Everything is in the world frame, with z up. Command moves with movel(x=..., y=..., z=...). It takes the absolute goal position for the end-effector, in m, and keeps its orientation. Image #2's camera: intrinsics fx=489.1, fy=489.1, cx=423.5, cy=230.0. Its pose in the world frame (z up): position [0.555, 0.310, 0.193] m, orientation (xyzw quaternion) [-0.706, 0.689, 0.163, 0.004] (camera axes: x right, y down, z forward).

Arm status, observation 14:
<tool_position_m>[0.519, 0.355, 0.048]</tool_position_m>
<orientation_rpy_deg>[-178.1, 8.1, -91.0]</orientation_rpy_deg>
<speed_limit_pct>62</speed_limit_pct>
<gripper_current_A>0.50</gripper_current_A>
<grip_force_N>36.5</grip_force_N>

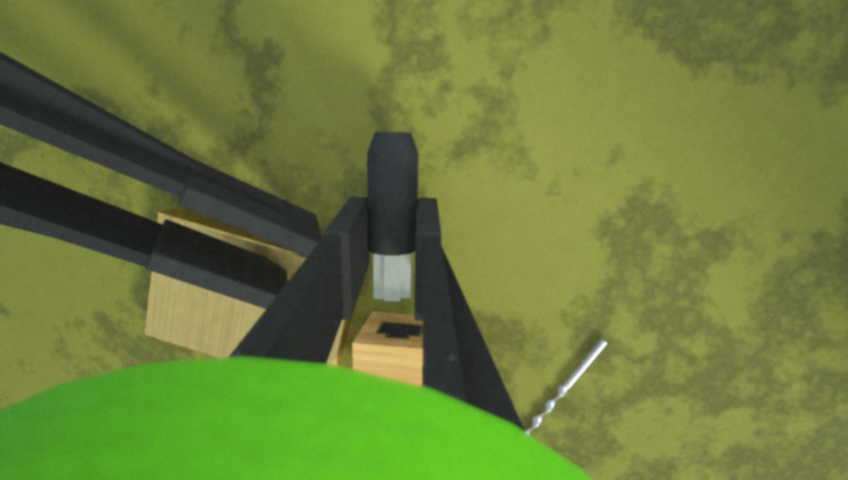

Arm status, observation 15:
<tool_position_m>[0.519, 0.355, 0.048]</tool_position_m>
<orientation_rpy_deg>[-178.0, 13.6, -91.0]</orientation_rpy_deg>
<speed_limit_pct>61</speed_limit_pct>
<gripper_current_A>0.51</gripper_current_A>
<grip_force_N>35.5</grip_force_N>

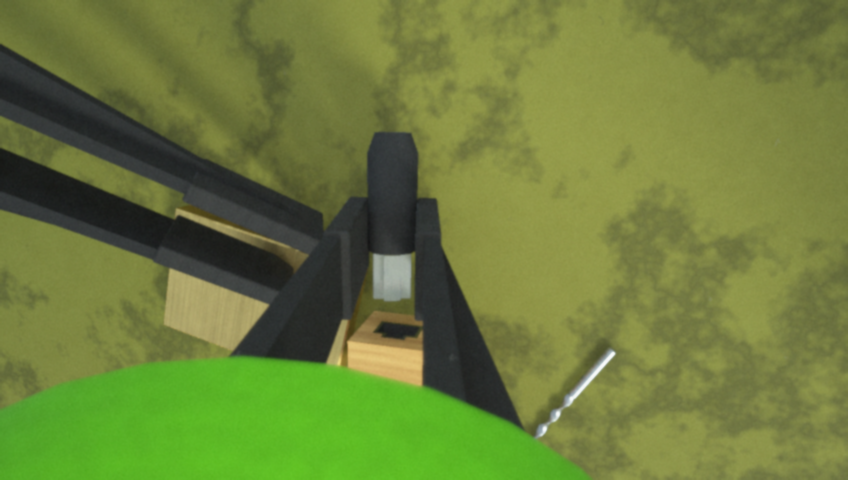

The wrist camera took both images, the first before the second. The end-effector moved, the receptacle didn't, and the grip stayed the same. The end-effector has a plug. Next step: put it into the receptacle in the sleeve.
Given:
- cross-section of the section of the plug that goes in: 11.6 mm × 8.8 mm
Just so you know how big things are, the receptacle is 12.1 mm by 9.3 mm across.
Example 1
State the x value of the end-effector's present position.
0.519 m

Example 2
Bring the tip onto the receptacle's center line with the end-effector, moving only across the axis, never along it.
movel(x=0.519, y=0.351, z=0.054)

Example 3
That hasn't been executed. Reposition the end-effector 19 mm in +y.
movel(x=0.519, y=0.374, z=0.048)

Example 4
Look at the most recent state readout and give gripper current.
0.51 A
